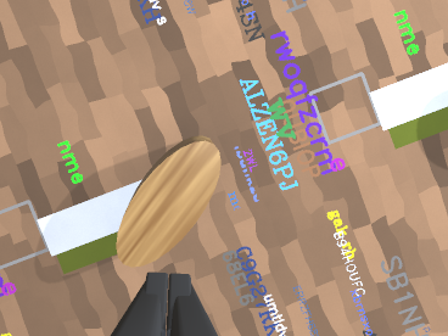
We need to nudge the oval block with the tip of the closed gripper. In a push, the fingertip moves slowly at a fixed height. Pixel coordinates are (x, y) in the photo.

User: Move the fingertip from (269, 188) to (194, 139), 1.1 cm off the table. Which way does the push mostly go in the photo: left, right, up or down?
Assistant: left

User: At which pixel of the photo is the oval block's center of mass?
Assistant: (168, 197)

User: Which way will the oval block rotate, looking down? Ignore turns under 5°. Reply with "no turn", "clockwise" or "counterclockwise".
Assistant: counterclockwise
